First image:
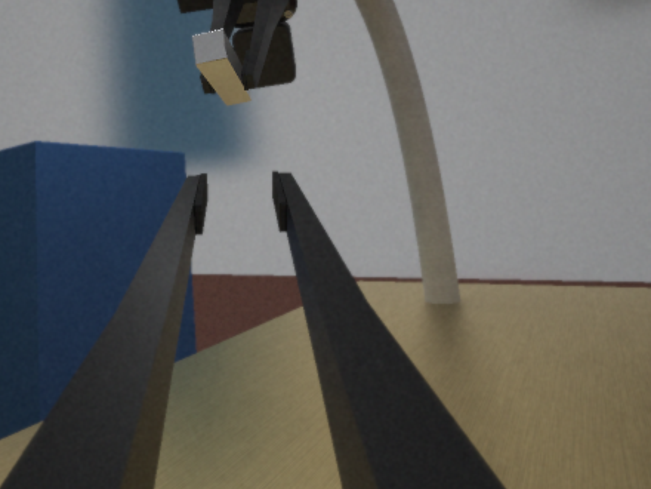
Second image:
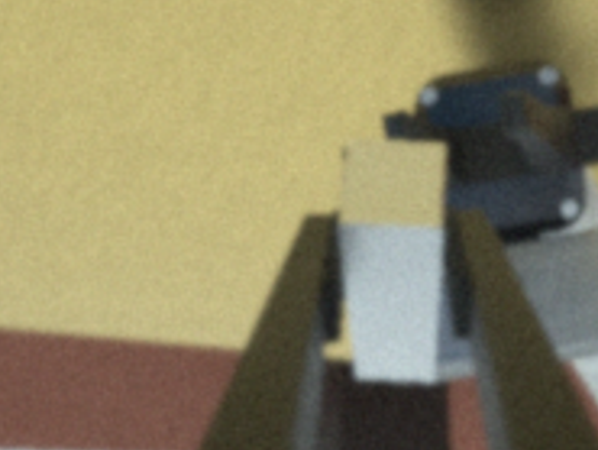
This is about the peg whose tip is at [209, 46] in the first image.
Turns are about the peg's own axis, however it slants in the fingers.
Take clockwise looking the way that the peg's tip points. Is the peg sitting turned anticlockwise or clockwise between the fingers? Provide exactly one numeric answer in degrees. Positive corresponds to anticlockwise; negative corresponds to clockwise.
-5
